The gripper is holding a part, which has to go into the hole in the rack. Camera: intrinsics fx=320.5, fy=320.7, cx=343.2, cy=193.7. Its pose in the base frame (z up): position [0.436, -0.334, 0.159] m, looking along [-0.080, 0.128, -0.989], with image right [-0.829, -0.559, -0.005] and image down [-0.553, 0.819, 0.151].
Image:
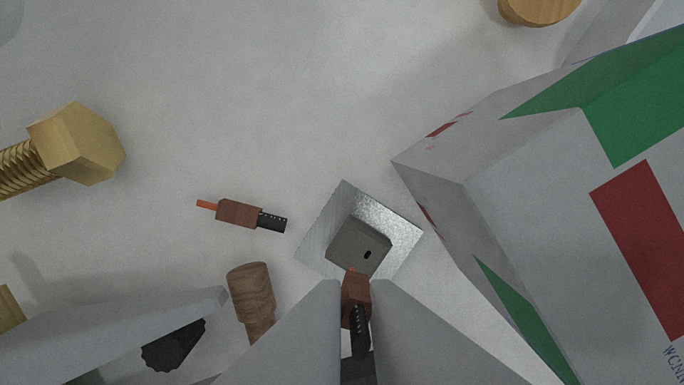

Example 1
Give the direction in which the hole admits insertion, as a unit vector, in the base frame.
[0.00, 0.00, -1.00]
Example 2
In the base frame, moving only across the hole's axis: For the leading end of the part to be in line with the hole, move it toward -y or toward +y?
-y
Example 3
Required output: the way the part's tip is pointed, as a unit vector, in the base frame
[0.04, 0.00, -1.00]
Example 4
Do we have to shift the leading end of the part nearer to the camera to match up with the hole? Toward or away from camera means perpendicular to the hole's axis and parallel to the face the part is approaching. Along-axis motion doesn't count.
no
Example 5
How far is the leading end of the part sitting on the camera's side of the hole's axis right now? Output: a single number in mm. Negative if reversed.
3
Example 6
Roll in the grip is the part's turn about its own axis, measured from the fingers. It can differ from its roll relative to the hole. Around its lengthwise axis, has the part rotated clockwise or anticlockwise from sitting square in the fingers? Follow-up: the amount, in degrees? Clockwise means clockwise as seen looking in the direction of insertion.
Can't tell exactly from this view: probably between 27 degrees clockwise and 4 degrees anticlockwise. A closer look or another angle would help.
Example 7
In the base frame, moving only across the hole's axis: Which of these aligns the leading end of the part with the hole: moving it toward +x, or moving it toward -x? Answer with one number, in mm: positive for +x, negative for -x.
-8
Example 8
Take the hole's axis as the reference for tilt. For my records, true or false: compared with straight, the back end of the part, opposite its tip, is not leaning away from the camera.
False
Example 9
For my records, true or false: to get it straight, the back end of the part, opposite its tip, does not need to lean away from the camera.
True
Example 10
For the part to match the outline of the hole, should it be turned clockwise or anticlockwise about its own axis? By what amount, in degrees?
Unclear from this view: somewhere between 40 degrees clockwise and 8 degrees clockwise. A closer look or another angle would help.
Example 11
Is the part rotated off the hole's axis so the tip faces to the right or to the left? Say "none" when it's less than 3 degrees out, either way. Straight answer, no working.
none
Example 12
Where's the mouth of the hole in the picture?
(367, 254)
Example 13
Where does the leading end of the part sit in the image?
(351, 271)
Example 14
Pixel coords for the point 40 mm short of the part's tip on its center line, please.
(359, 335)
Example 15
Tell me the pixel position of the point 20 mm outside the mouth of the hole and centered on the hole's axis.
(370, 271)
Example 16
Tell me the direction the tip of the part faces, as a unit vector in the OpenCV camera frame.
[-0.03, -0.17, 0.98]
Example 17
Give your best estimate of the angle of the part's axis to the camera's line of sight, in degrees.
24 degrees
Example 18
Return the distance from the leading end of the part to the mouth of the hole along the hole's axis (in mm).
25 mm
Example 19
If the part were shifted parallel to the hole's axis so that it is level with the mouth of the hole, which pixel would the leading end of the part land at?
(350, 249)
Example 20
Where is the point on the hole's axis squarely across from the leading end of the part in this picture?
(371, 277)
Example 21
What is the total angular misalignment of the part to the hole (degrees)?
2 degrees
